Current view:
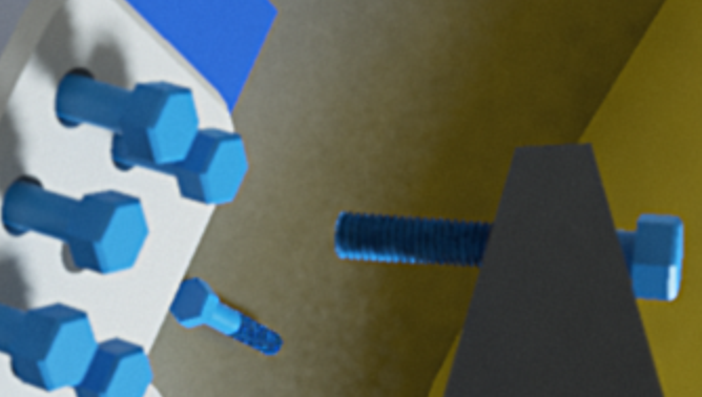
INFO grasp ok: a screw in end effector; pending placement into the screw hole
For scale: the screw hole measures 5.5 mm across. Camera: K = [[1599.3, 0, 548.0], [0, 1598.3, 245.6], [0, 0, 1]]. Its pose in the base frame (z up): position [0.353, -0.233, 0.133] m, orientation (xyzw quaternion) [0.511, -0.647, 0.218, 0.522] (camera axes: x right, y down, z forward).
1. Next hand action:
Swing the screw's tail end 12 degrees down in the image and 11 degrees towards the camera, pivoting on its tip. Shift the screw 7.4 mm down in the image and 2.2 mm away from the camera. Then guide it straight in.

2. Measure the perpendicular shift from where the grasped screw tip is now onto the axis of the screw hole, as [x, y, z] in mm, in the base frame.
[-7.4, 2.2, 0.0]

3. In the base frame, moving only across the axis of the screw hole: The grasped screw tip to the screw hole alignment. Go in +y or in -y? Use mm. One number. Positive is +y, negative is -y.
2.2

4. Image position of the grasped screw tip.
(340,234)

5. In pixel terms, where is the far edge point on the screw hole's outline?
(99,249)

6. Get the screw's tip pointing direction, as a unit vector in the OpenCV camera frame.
[-0.99, -0.07, 0.15]

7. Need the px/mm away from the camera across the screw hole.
6.9

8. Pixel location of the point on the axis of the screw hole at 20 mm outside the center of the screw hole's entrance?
(267,303)

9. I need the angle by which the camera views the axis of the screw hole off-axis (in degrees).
53

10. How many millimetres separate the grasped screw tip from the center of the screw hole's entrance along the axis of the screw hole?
25.9 mm

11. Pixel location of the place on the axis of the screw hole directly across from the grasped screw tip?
(326,322)

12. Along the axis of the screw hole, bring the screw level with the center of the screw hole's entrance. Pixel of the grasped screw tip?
(92,161)

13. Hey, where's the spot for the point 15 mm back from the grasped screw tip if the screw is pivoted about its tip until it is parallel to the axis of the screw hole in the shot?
(501,281)
